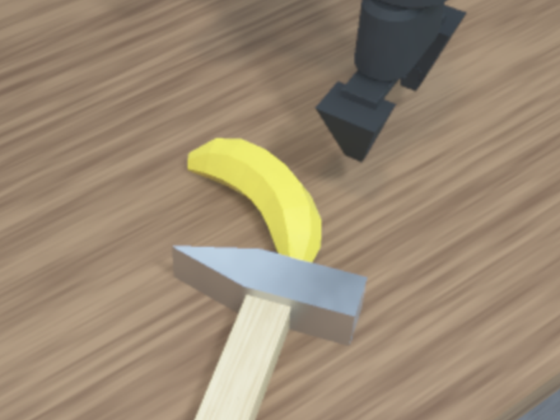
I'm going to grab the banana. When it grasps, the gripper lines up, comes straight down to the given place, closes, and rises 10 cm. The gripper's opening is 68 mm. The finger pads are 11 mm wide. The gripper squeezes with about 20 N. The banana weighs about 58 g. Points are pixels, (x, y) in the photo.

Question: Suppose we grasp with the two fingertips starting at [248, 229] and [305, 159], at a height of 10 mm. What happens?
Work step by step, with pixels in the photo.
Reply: Way in: clear.
The fingers overlap it by 18 mm from their tips.
Width at the pads: 40 mm
Once gripped, the pads press on it about 5° from head-on.
Weight: about 58 g
Center of mass: [265, 192], 6 mm horizontally from the middle of where it's gripped
The pads can hold that.
Answer: It's held firmly, and lifts cleanly.
